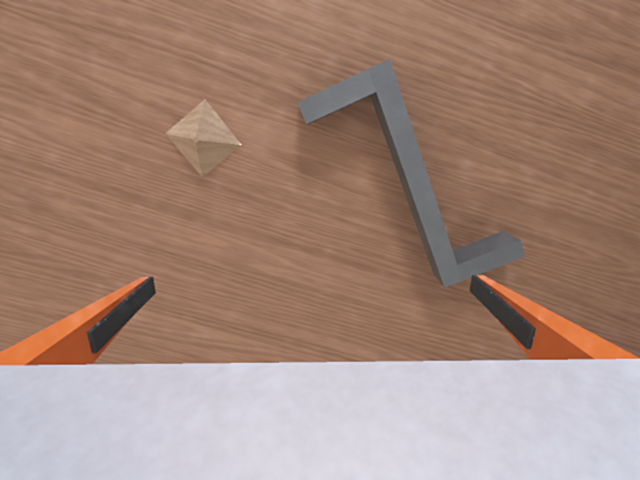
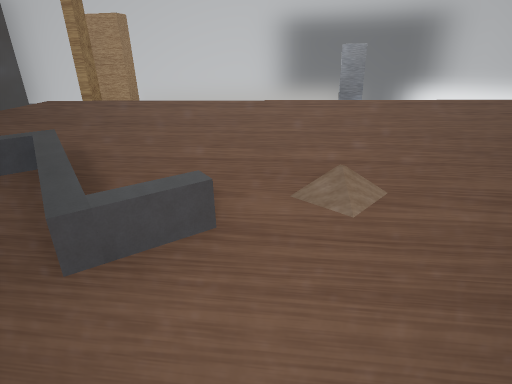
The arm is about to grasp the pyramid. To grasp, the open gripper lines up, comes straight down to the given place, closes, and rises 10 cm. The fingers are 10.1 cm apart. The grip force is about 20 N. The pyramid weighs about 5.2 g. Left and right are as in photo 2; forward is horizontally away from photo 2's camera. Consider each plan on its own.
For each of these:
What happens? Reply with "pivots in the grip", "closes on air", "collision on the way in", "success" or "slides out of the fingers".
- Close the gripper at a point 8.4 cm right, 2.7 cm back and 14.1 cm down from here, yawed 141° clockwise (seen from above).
slides out of the fingers
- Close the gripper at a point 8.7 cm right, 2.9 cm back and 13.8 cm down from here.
slides out of the fingers
